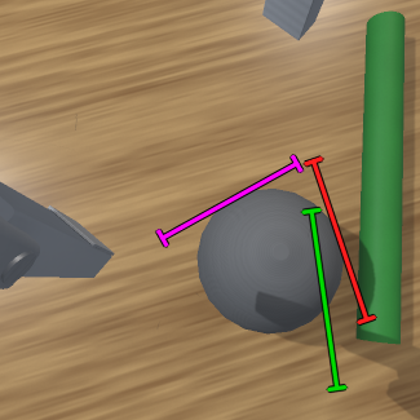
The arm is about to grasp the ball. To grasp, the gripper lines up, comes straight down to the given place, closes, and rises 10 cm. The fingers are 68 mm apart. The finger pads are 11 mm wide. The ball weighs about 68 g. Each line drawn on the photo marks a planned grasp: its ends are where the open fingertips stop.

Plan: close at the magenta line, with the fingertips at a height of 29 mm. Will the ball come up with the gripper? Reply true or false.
false
